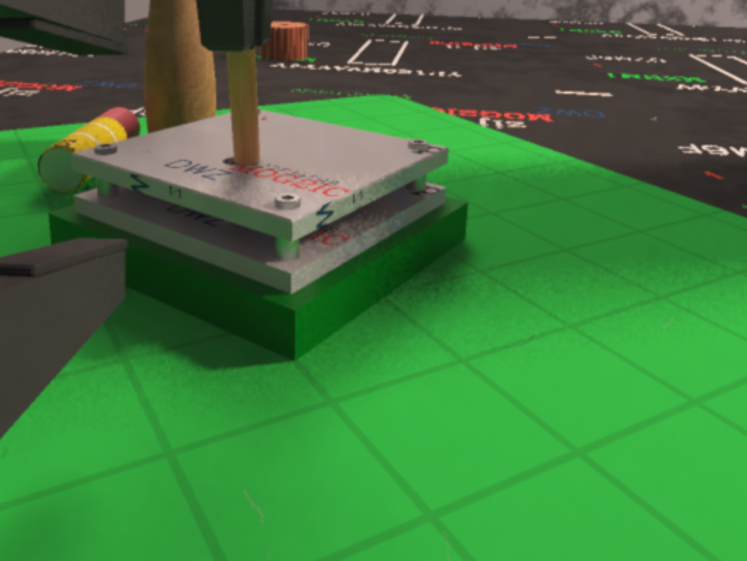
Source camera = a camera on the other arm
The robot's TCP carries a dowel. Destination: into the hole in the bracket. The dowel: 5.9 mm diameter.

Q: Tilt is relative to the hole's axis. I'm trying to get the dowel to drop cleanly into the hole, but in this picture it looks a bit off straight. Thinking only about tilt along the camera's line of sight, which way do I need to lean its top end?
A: Away from the camera
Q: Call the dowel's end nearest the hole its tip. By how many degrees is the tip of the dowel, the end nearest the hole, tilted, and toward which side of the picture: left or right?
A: 3° to the right
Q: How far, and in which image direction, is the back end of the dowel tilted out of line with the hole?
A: 3° to the left
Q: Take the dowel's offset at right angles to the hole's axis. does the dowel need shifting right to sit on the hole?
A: no
